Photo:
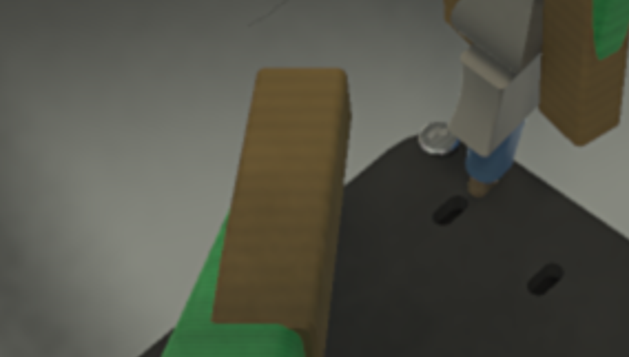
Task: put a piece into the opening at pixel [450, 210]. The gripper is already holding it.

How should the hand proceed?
Tilt the piece's tail end 7° to the left and 8° away from the viewer, pivoting on its tip. Twist it 3° clockwise, as seen from its tail end. Move the piece 5 mm to the left and 4 mm toward the viewer. Then slide it straight in.
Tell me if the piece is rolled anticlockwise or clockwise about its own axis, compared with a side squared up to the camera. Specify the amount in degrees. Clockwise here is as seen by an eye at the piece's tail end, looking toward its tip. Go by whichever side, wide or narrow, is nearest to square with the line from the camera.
Clockwise, 27°
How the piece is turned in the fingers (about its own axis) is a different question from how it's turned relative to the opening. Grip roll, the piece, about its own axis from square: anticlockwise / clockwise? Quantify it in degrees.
Anticlockwise, 15°
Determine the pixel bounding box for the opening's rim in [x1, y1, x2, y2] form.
[432, 195, 468, 225]
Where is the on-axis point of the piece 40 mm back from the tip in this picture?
(522, 29)
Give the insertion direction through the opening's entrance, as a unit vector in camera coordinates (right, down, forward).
[0.00, 0.60, 0.80]
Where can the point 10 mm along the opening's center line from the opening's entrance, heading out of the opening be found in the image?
(448, 170)
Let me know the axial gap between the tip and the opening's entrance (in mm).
1 mm
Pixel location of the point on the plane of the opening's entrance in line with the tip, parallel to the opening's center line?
(484, 187)
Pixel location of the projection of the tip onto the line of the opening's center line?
(450, 205)
